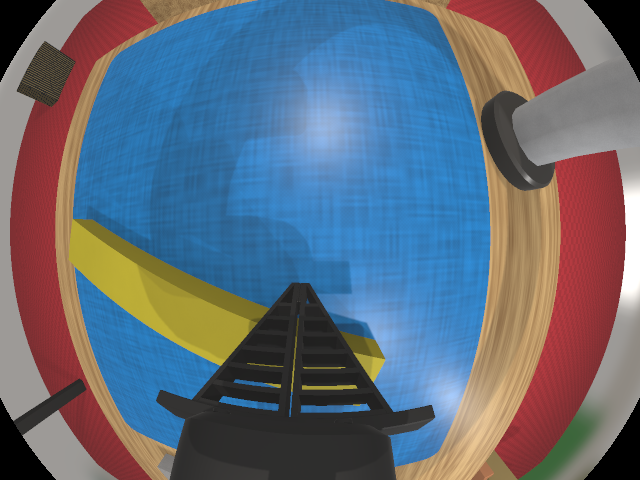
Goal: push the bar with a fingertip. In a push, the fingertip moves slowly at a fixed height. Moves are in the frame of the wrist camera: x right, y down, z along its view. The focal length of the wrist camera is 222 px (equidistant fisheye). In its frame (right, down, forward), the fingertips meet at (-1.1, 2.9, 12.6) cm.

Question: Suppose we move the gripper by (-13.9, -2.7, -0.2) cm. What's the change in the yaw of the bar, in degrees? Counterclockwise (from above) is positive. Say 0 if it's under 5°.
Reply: 0

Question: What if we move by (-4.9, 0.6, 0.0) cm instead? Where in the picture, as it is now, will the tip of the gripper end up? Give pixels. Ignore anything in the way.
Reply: (223, 296)
